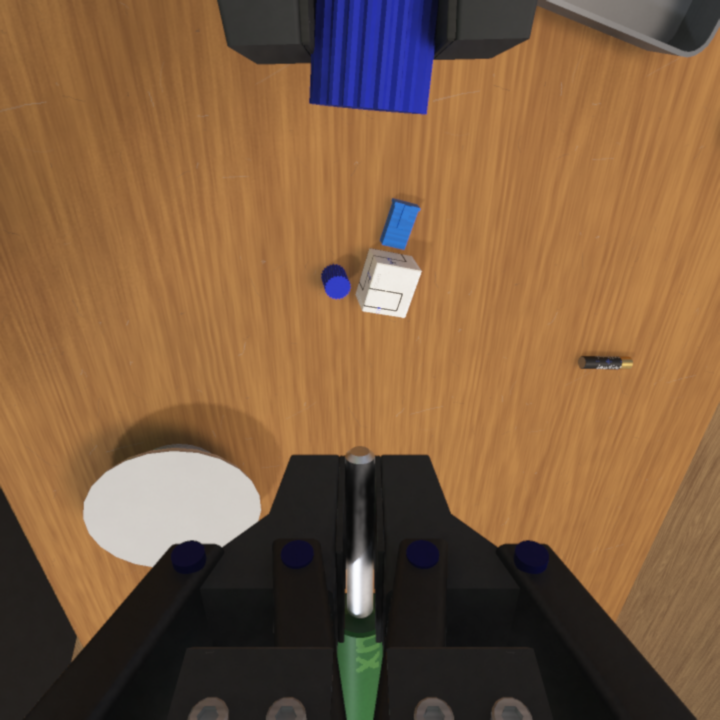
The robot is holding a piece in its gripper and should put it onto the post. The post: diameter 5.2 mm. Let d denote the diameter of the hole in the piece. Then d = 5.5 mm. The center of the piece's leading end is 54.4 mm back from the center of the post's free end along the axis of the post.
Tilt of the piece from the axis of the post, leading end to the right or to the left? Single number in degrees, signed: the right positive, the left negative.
-5
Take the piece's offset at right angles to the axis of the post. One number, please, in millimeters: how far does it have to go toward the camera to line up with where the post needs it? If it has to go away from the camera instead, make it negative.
+3.2 mm
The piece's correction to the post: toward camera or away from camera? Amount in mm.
Toward camera, 3.2 mm.
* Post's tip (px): (359, 451)
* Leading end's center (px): (368, 109)
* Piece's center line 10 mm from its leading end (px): (374, 27)
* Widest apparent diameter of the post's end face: 19 px
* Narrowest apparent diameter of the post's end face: 10 px
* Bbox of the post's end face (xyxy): [350, 446, 369, 456]
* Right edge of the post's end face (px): (369, 451)
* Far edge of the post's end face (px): (360, 446)
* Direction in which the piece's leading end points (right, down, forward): [-0.08, 0.92, 0.39]
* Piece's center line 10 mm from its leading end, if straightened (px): (368, 27)
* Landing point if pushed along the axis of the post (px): (366, 441)
